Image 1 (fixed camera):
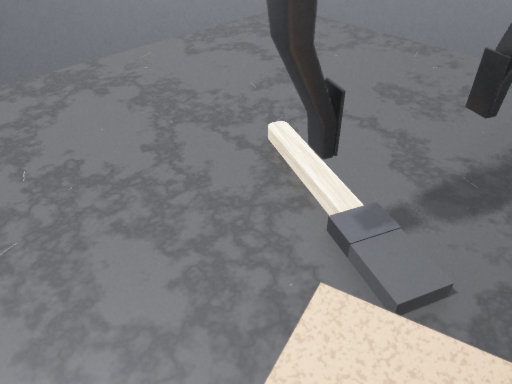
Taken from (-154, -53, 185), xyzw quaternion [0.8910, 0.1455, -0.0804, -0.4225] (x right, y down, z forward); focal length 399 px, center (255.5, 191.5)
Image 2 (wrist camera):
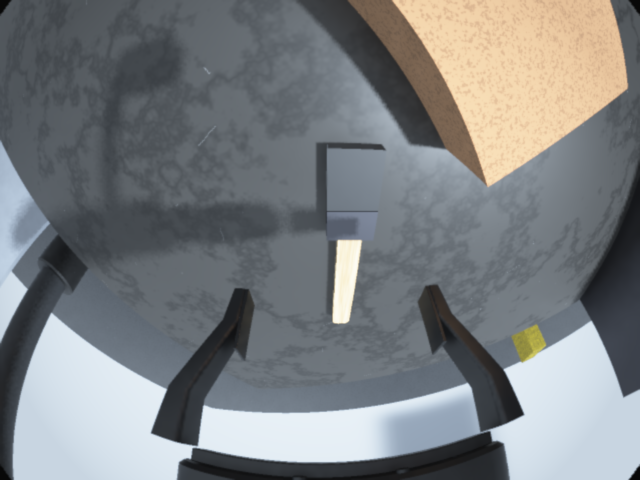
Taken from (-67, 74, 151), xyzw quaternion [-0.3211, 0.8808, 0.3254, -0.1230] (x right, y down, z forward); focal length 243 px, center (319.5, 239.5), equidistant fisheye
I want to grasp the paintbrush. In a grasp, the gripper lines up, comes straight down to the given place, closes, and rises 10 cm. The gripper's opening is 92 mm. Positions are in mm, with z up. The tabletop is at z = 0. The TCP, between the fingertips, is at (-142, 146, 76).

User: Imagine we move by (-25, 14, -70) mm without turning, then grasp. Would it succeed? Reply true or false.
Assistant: true

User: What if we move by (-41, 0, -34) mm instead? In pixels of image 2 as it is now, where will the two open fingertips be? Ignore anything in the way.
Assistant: (312, 280) and (435, 276)

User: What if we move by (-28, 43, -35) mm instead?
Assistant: (265, 298) and (382, 297)
